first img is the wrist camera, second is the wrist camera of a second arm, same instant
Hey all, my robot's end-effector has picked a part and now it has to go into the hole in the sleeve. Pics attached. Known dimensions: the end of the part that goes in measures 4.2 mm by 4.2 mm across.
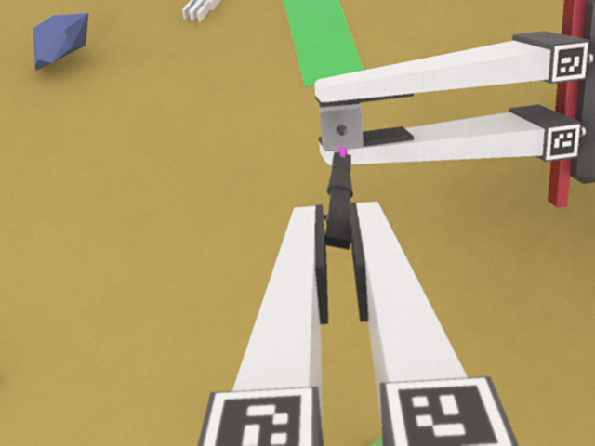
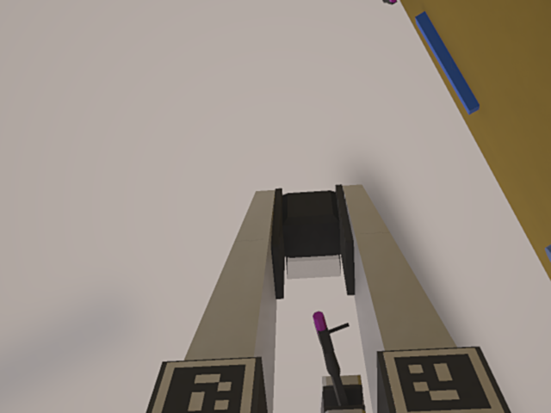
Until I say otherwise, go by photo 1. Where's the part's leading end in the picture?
(341, 150)

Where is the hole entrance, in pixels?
(341, 130)

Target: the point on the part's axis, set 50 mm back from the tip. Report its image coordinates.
(338, 218)

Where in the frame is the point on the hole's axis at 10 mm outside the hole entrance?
(342, 136)

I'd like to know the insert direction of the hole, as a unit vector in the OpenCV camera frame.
[0.02, -0.41, 0.91]

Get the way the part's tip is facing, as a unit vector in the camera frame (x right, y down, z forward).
[0.07, -0.55, 0.84]

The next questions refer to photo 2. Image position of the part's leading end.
(318, 315)

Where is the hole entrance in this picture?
(313, 260)

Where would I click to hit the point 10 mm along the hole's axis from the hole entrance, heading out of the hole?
(314, 282)

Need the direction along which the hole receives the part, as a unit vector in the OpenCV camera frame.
[-0.08, -0.83, -0.55]

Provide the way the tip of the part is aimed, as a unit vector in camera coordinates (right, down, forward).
[-0.23, -0.77, -0.59]

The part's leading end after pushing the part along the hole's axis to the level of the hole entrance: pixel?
(314, 258)

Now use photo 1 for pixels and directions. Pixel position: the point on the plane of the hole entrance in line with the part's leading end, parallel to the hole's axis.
(339, 131)

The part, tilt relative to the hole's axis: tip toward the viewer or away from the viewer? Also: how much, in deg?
toward, 8 degrees

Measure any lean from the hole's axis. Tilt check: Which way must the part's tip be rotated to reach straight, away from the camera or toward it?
The tip must be rotated 8° away from the camera.

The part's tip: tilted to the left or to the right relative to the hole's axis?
right

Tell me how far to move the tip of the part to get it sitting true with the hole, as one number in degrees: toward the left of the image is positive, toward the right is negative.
4°
